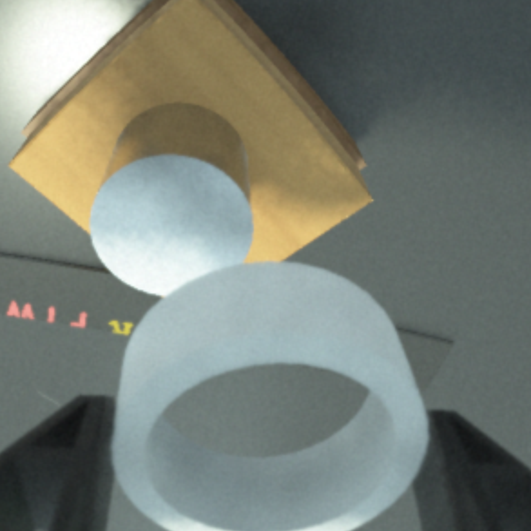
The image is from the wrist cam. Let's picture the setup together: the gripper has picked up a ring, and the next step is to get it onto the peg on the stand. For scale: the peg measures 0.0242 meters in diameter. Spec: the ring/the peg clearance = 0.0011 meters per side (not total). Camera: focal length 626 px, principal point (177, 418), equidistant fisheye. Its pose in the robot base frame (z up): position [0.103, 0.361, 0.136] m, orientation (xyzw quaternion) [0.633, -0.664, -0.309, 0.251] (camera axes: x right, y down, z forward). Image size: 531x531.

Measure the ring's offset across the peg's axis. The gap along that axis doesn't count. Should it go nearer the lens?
Yes

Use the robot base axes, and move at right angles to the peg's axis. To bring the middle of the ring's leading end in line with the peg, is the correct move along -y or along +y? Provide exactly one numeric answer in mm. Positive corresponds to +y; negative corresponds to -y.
12.3

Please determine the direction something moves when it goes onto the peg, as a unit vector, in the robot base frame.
[0.00, 0.00, -1.00]

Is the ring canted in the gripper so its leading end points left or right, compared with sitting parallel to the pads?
Left

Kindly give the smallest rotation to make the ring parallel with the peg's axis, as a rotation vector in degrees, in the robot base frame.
[-2, -2, 0]

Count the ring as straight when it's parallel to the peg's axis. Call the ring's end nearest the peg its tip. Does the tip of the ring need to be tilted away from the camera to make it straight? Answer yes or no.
no

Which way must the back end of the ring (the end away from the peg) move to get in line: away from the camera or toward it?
Away from the camera
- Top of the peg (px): (171, 229)
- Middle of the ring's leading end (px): (263, 382)
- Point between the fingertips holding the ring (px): (269, 427)
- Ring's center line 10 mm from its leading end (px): (270, 444)
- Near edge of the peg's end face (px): (169, 155)
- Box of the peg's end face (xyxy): [90, 155, 253, 295]
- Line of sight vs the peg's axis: 30 degrees
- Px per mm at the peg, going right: 6.8
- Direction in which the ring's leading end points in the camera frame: [0.03, -0.70, 0.71]
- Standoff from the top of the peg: 27.5 mm
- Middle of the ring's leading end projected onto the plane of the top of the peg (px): (255, 256)
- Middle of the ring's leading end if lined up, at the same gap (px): (155, 351)
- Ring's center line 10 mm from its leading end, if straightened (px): (267, 447)
